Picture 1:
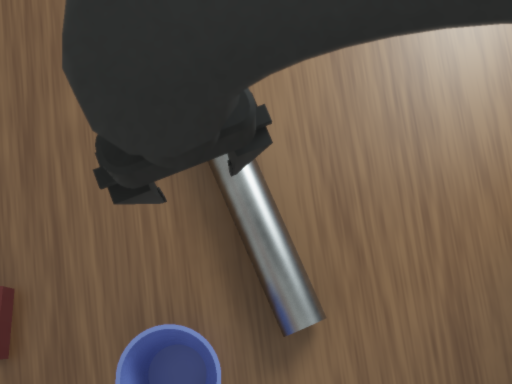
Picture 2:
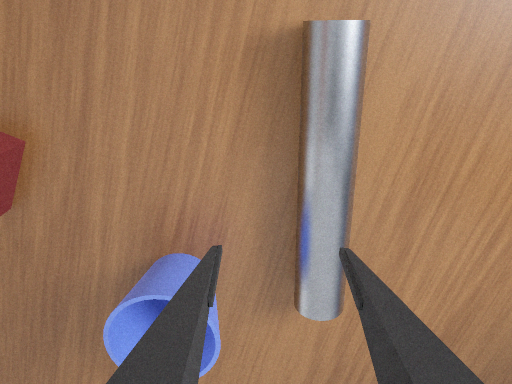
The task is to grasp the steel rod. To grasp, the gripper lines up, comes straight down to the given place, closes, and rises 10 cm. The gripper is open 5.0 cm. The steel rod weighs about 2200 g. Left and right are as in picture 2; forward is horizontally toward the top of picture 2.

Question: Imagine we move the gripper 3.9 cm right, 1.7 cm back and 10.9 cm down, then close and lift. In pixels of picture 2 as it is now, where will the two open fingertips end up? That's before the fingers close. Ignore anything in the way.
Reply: (292, 188) and (363, 189)

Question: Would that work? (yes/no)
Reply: no
